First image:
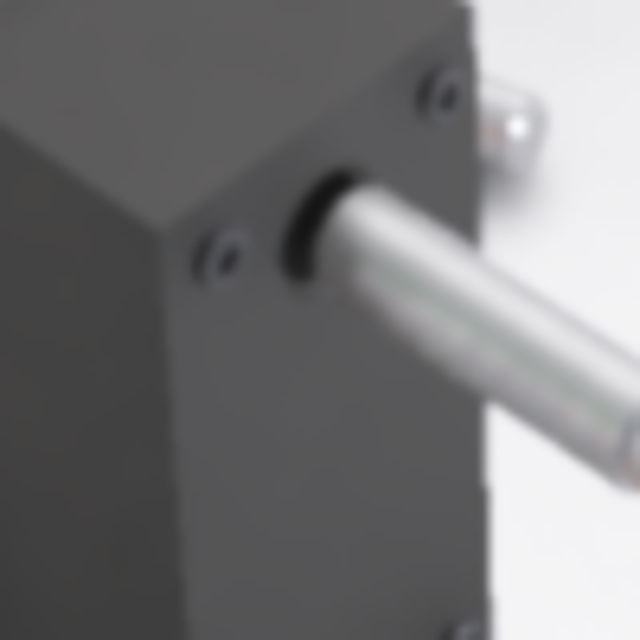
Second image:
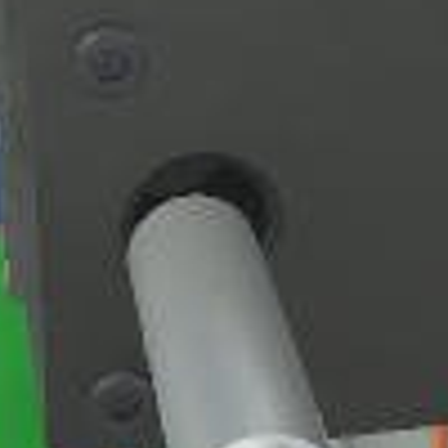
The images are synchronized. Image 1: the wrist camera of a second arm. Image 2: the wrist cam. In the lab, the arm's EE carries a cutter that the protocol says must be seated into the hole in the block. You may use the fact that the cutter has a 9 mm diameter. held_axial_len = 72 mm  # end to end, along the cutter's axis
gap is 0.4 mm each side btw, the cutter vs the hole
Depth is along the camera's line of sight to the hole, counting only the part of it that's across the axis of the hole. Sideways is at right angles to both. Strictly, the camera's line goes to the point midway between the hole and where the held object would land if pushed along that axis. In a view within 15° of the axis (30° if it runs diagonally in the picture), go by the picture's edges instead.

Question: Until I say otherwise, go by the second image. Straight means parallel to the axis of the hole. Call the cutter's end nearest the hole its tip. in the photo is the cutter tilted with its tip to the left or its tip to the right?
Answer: right

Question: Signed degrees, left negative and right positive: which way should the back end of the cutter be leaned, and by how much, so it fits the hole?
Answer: +1.7°

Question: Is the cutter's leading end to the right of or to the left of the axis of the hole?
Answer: Left
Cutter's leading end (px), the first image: (347, 236)
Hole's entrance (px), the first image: (328, 232)
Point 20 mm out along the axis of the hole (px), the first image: (516, 356)
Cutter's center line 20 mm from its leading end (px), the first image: (534, 359)
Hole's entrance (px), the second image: (202, 230)
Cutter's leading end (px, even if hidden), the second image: (190, 249)
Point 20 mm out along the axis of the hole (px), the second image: (253, 364)
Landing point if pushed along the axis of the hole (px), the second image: (185, 234)
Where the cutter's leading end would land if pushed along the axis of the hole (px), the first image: (325, 221)
